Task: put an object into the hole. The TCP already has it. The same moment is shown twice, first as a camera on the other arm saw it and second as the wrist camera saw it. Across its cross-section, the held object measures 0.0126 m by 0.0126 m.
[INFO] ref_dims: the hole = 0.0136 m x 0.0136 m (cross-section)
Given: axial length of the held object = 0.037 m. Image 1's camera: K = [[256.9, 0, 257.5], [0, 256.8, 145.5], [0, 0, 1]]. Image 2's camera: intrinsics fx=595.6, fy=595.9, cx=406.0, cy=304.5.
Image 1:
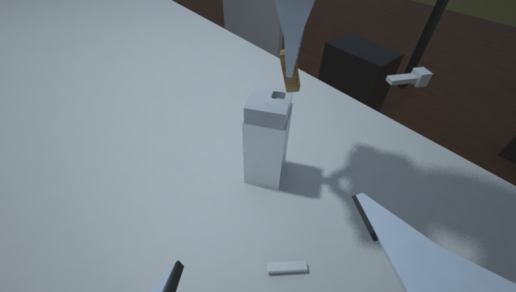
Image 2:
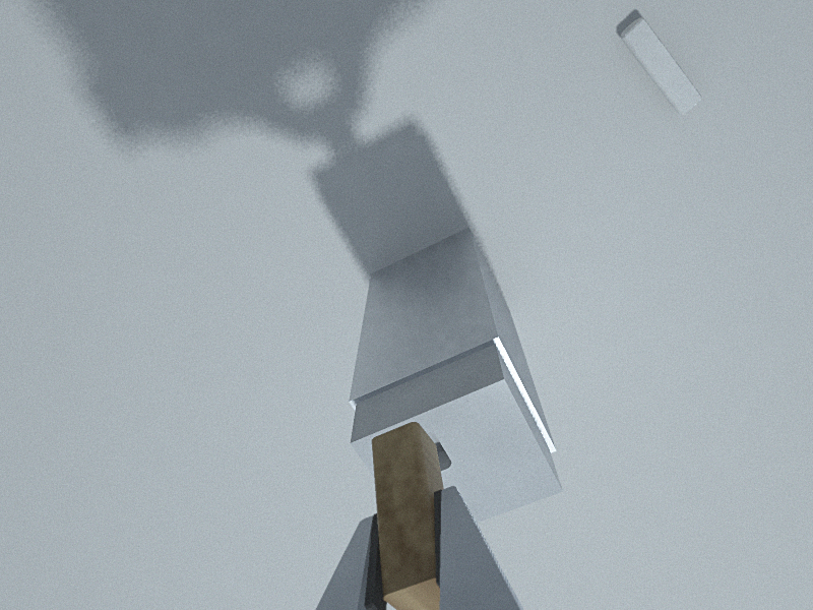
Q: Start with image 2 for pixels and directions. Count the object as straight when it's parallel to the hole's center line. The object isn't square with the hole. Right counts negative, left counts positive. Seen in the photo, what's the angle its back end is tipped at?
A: -6.8°
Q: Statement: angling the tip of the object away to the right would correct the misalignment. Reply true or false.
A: true
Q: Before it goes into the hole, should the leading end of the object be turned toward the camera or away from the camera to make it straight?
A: away
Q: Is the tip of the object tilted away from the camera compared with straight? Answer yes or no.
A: no
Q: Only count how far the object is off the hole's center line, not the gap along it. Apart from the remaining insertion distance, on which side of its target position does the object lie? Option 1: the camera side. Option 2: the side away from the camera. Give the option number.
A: 1
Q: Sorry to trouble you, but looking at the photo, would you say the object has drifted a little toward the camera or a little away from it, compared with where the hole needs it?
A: toward
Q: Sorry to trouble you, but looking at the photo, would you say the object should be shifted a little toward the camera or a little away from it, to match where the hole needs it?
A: away
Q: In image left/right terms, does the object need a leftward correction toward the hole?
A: No
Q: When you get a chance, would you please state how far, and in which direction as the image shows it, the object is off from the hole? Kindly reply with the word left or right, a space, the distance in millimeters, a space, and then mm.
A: left 4.2 mm
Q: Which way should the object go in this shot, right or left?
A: It should go right.
